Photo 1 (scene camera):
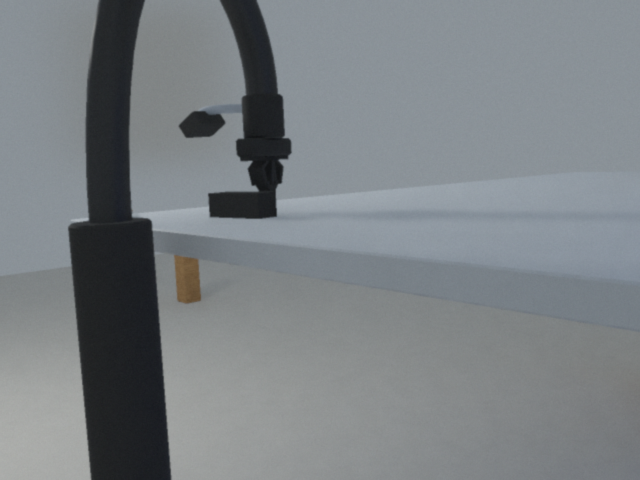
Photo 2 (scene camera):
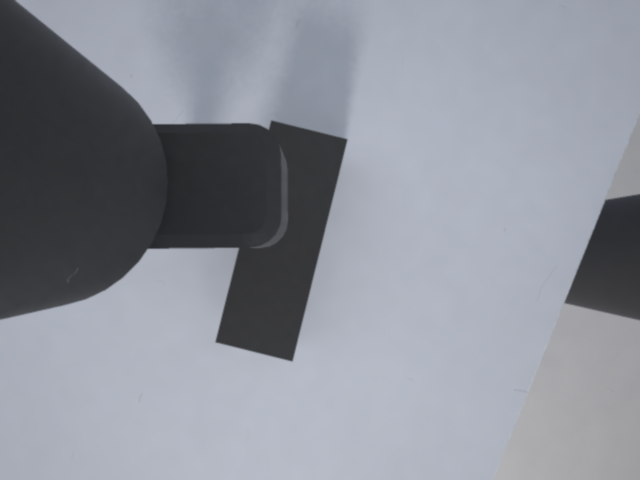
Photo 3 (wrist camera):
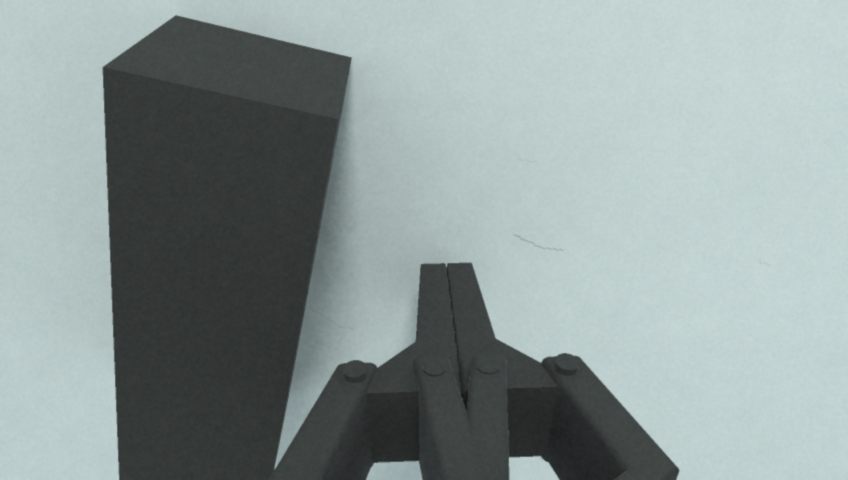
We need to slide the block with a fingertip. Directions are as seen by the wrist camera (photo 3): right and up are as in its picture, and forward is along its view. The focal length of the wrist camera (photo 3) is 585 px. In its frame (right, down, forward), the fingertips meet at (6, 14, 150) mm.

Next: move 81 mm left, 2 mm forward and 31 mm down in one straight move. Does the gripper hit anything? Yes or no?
Yes

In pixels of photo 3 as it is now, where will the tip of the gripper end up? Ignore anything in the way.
(133, 416)
